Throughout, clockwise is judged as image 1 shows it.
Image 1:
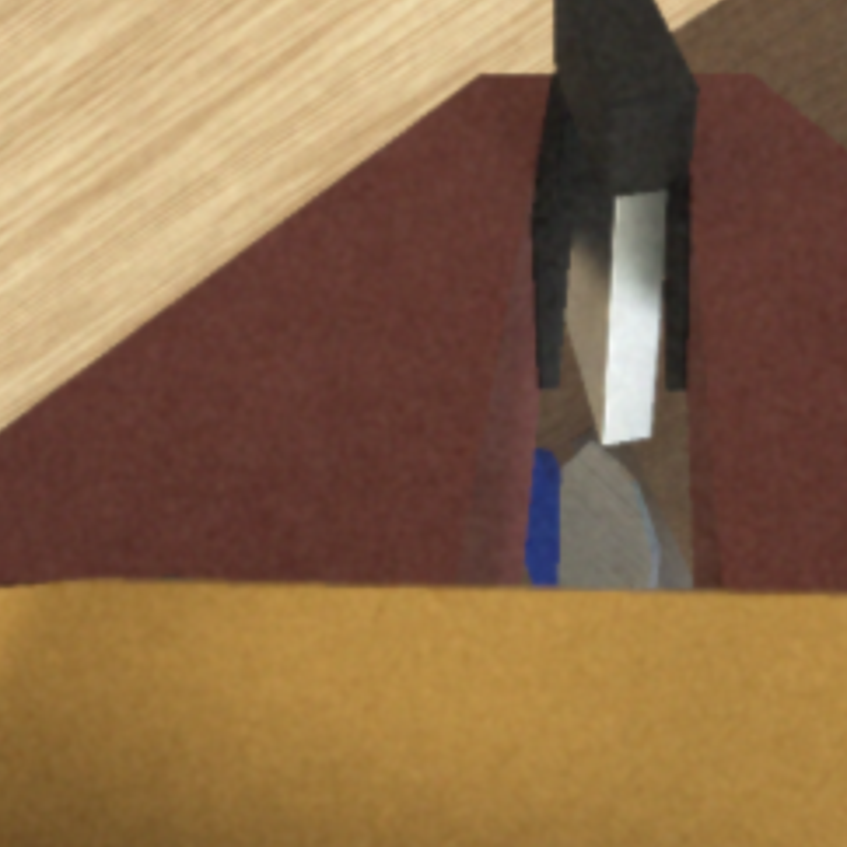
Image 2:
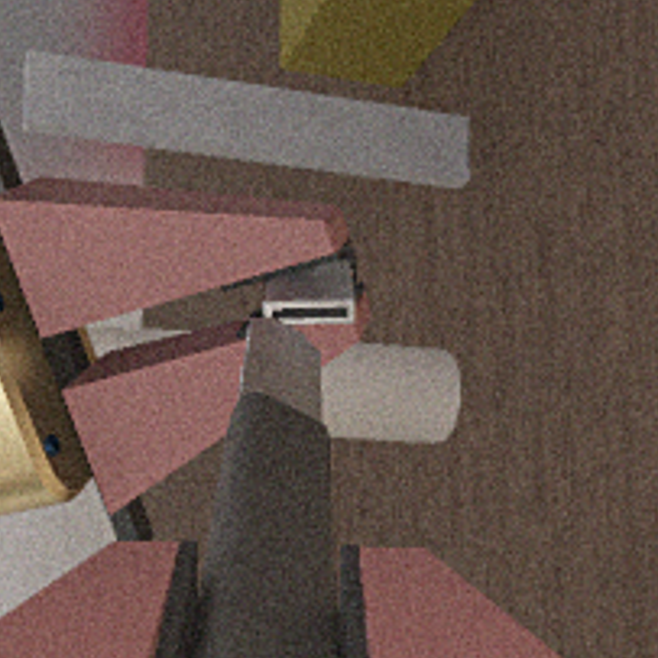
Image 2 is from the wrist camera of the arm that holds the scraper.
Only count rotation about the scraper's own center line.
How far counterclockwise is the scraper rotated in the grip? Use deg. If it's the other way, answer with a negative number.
26

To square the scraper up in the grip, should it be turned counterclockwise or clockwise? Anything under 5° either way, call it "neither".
Clockwise
